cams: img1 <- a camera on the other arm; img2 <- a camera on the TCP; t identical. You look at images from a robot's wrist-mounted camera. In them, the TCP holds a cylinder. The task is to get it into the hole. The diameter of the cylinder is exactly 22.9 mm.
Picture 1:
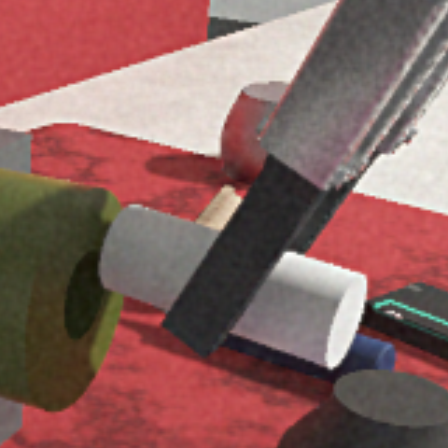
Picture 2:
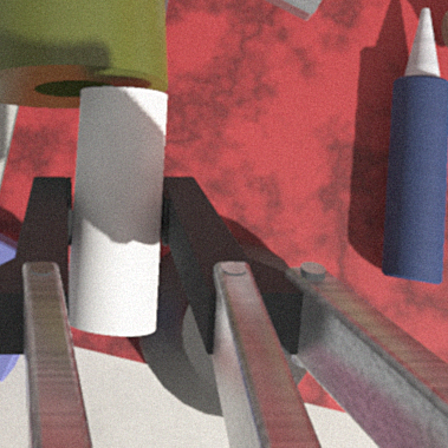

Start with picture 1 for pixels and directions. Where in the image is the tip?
[122, 246]
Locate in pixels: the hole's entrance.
[84, 295]
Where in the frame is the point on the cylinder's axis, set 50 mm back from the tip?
[306, 308]
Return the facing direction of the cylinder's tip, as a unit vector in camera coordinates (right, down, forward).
[-0.81, -0.30, 0.50]
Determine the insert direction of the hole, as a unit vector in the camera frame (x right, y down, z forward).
[-0.86, -0.20, 0.47]
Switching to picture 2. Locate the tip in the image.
[123, 93]
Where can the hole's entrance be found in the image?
[75, 89]
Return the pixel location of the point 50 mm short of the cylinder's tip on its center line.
[112, 284]
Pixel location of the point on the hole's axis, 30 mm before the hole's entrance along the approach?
[75, 195]
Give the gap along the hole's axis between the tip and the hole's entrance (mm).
3 mm
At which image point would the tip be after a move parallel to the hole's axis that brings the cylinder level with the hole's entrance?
[123, 80]
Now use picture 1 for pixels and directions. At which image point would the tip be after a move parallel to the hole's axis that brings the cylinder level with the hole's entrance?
[110, 244]
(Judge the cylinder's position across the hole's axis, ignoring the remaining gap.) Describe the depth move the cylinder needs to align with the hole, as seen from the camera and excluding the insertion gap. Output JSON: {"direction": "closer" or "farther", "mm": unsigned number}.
{"direction": "closer", "mm": 9}
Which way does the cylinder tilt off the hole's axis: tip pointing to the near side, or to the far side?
far side
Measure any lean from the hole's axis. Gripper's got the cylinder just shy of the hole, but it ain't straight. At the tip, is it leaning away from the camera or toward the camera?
Away
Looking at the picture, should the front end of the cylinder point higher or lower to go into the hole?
lower
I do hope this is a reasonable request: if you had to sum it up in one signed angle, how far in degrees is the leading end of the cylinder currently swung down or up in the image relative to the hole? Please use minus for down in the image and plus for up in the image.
+6°
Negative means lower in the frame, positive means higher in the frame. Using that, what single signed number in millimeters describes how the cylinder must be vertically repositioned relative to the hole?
-14 mm
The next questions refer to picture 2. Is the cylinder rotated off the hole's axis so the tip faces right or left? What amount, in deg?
right, 4 deg
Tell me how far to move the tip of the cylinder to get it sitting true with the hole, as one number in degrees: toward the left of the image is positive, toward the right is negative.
4°
